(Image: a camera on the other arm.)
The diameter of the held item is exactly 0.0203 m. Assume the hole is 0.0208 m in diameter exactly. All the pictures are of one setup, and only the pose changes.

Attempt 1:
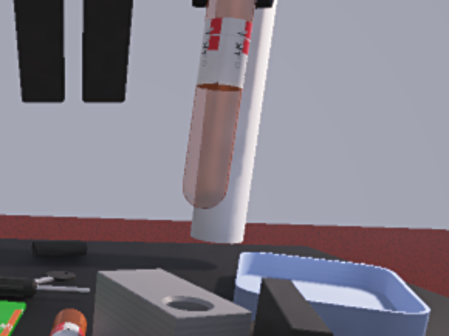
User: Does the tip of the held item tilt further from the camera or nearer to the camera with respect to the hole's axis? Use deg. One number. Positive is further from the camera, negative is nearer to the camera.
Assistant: -4
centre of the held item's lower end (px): (201, 208)

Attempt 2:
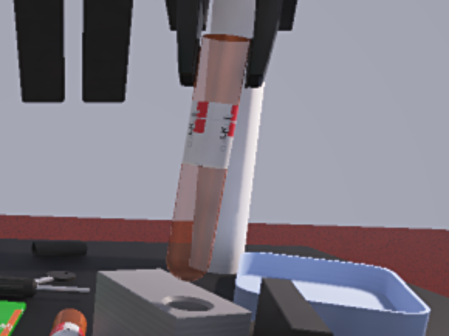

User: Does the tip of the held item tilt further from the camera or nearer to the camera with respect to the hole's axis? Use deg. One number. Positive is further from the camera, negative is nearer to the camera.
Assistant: 0
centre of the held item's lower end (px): (184, 280)

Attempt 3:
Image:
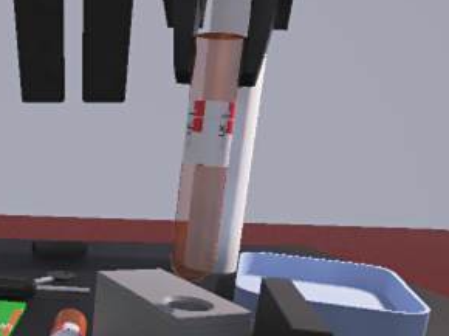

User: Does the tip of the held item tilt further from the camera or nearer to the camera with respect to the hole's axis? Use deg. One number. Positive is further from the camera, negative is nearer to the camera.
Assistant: 0
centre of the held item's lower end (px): (190, 280)

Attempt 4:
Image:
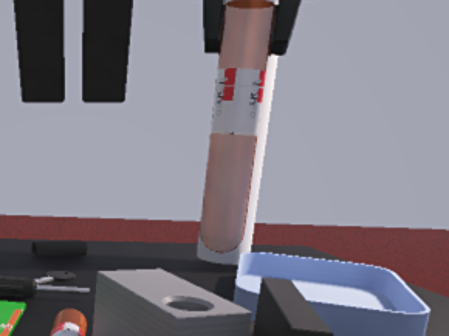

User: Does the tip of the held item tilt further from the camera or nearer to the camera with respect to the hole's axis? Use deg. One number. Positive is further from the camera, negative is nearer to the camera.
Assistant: 0
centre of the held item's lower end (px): (219, 252)

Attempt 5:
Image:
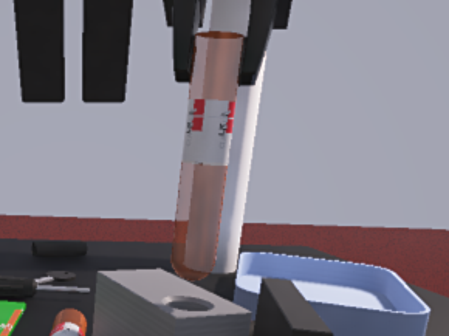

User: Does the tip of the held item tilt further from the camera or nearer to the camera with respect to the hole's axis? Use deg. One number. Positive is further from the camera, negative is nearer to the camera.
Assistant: 0
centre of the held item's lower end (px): (190, 279)

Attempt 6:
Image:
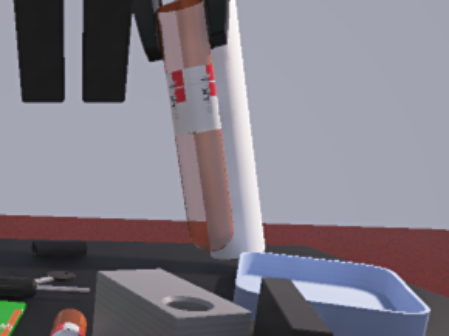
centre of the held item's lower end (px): (214, 250)
